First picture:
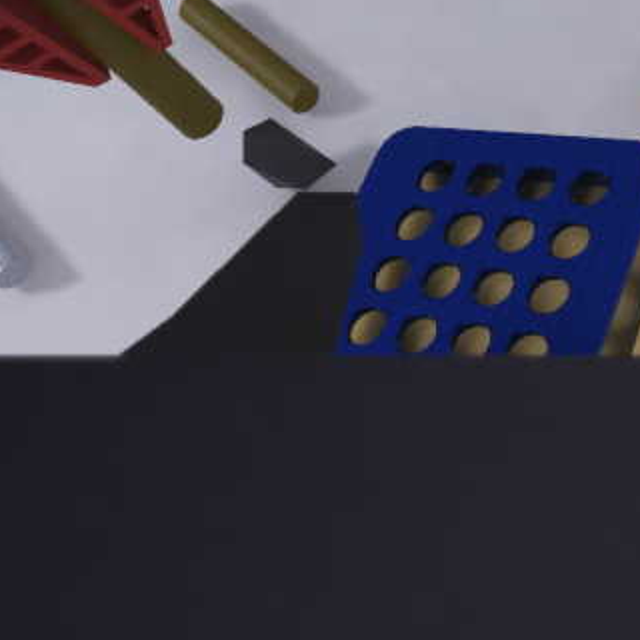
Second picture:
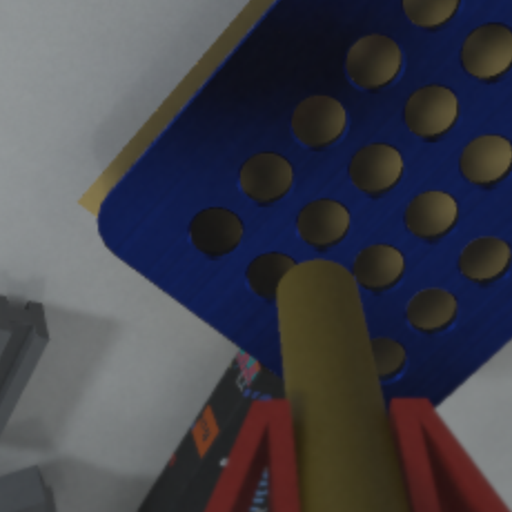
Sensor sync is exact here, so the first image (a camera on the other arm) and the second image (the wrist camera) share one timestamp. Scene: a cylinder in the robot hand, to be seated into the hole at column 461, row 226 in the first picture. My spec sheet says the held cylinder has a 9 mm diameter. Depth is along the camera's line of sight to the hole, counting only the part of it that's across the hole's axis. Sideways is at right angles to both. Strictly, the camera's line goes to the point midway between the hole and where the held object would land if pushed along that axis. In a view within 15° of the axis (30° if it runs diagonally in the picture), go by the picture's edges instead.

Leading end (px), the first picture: x=205, y=122
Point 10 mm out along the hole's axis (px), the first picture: x=442, y=201
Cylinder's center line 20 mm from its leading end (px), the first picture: x=138, y=59
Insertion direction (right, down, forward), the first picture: [0.34, 0.54, 0.77]
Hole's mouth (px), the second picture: x=432, y=113
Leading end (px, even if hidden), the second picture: x=316, y=288
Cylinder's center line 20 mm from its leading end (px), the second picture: x=335, y=409
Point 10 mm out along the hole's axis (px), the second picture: x=446, y=131
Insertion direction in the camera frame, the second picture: [0.01, -0.36, 0.93]
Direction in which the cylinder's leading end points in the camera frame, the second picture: [0.02, -0.46, 0.89]
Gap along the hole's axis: 60 mm
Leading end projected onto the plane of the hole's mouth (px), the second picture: x=278, y=124
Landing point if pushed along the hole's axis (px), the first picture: x=362, y=286

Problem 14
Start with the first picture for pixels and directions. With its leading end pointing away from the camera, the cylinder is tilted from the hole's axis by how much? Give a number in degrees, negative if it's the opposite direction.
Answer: 6

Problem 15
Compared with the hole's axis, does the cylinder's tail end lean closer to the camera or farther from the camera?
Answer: Closer
